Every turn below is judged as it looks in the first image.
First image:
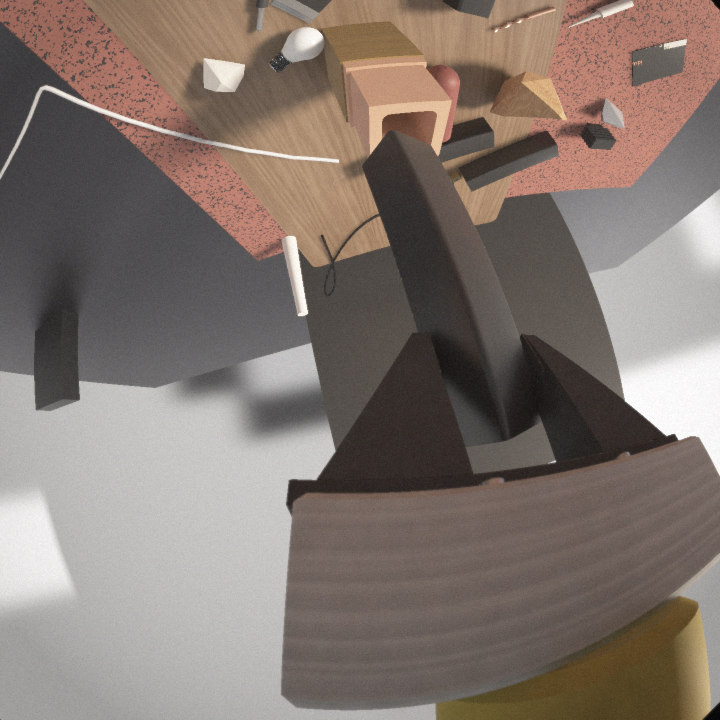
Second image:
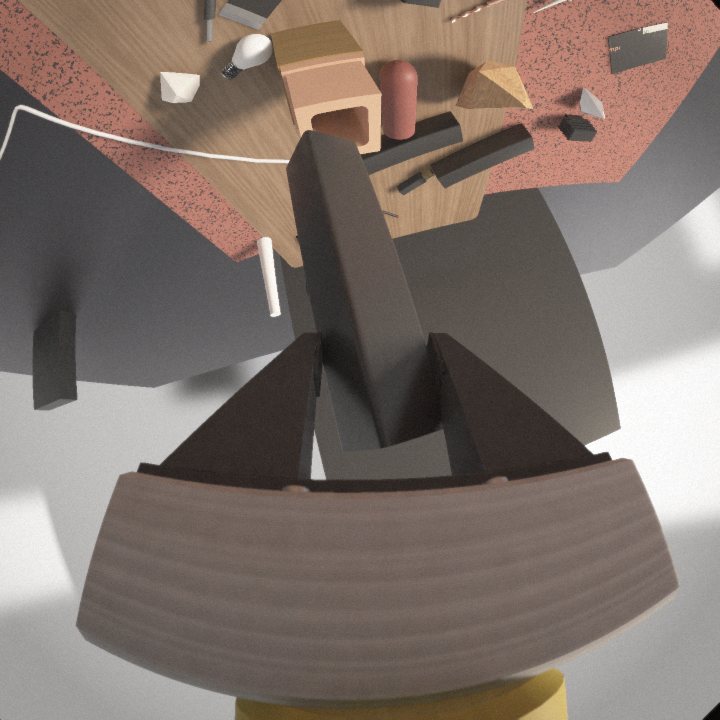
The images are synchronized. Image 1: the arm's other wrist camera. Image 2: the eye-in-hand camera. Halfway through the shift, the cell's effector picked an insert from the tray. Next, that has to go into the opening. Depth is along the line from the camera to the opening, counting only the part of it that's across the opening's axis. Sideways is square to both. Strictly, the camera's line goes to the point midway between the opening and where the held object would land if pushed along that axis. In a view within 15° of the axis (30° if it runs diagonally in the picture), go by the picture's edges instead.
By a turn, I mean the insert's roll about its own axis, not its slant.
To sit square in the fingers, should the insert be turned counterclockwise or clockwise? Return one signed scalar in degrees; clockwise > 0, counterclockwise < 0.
-28

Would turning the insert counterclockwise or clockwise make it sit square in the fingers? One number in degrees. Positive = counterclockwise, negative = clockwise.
28
